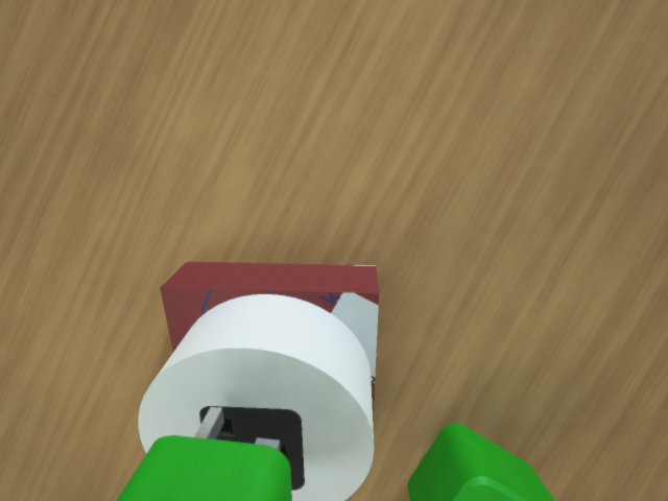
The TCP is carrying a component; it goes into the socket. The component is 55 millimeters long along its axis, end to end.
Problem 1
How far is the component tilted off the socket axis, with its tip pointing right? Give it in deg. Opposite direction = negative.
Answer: 3
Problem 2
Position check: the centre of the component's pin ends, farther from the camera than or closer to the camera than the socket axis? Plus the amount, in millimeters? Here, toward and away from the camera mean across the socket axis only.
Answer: 11 mm closer
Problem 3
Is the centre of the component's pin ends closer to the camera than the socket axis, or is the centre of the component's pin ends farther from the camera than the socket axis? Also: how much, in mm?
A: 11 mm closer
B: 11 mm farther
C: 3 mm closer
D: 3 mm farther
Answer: A
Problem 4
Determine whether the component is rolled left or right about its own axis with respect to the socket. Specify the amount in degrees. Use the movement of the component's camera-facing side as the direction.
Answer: 0°
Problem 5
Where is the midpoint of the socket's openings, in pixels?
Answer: (253, 450)
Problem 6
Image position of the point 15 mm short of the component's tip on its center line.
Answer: (231, 481)
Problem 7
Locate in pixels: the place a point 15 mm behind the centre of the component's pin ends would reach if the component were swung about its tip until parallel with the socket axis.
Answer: (234, 481)
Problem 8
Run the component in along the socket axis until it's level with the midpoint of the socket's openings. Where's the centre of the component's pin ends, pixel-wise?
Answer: (252, 427)
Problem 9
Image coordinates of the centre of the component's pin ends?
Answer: (248, 439)
